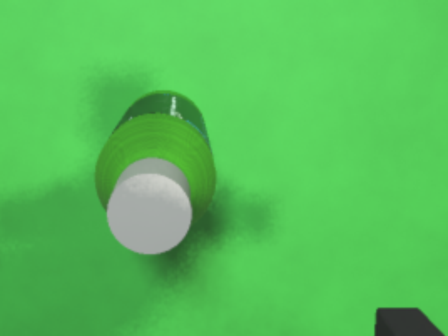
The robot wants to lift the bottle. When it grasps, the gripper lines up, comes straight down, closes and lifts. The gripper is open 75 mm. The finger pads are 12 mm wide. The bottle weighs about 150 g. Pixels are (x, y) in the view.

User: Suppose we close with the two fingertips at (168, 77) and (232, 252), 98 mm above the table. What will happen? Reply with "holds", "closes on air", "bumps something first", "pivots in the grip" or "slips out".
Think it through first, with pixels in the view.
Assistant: Way in: clear.
The fingers overlap it by 31 mm from their tips.
They meet a corner or a slope.
That's too steep for friction to hold.
Answer: slips out
